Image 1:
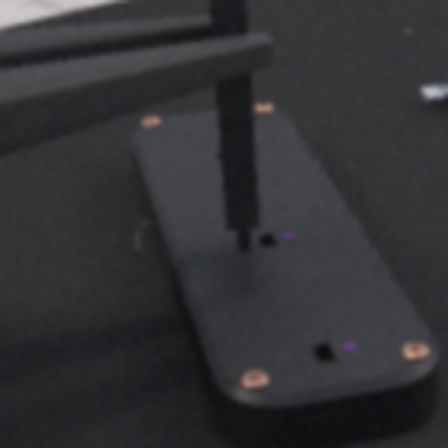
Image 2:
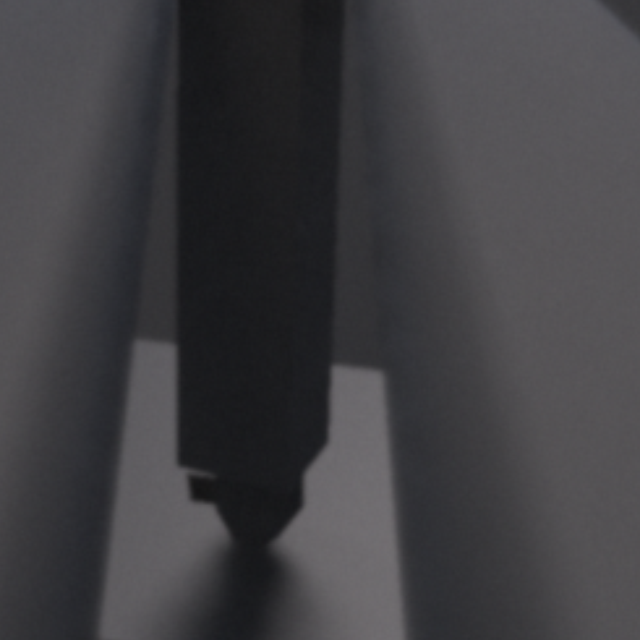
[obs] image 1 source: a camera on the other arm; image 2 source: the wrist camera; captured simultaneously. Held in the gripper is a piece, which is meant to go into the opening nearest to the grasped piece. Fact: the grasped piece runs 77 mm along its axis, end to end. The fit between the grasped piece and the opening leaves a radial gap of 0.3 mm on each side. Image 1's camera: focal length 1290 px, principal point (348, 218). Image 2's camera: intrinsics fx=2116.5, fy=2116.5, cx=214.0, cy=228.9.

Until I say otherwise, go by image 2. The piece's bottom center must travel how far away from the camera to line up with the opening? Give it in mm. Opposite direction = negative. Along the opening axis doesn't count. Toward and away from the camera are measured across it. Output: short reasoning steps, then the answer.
Image 2: bottom at (252, 537), opening at (228, 492)
Image 1: bottom at (244, 249), opening at (267, 240)
Let g be the gap along the axis, d the offset away from image 2's camera, and s the offset to the right in image 2
s ≈ 1.5 mm
In image 2 it looks -2.7 mm out along the axis: 0.84 g + 0.54 d = -2.7
In image 1 it looks -4.4 mm across the axis (right is positive): 0.91 d + 0.41 s = -4.4
Solving: g = 0.3 mm, d = -5.5 mm
Final answer: +5.5
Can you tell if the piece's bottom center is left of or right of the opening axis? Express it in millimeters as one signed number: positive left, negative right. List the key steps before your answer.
Bottom at (252, 537), opening at (228, 492)
Gap along the axis ≈ 0.4 mm
Pushed straight in, it lands at (252, 542)
Its miss has a component of 24.6 px right
Scale that way ≈ 15.9 px/mm
Offset = 24.6 / 15.9 = 1.5 mm
Final answer: -1.5
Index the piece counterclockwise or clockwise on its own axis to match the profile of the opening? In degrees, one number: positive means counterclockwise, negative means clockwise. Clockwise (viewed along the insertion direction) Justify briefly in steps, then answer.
Across its bottom, its midline runs from (229, 531) to (274, 543)
Matched to the opening, that would run from (228, 533) to (276, 540)
So it's rolled about 10° clockwise
Final answer: +10
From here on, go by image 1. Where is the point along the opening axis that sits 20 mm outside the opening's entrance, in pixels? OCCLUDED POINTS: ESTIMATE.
(261, 144)
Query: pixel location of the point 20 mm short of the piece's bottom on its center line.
(238, 152)
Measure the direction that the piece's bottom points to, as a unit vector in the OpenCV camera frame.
[0.02, 0.89, 0.45]
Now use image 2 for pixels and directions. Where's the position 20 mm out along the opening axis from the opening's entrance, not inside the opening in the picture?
(231, 210)
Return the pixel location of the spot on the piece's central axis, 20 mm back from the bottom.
(257, 245)
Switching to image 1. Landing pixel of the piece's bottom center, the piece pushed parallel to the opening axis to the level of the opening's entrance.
(244, 251)
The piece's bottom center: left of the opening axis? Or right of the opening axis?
Left
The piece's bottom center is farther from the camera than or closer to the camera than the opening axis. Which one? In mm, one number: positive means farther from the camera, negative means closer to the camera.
-3.7
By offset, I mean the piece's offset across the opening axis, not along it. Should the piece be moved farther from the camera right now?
Yes
